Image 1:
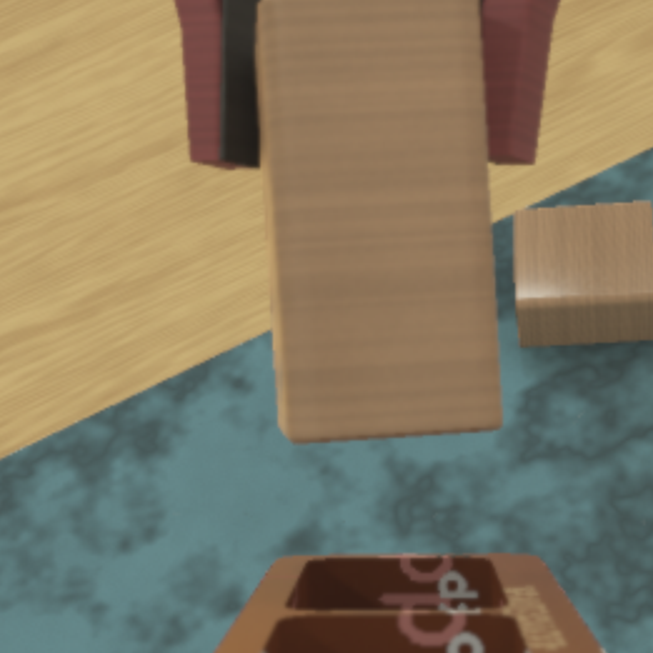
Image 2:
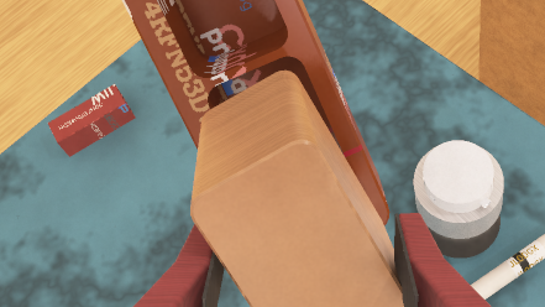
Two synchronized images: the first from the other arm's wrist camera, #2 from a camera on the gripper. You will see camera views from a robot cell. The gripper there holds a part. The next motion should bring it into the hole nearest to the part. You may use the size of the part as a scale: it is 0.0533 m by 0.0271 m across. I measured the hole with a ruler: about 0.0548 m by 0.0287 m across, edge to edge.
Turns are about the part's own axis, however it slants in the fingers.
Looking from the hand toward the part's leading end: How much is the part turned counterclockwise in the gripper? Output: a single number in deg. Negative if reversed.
29
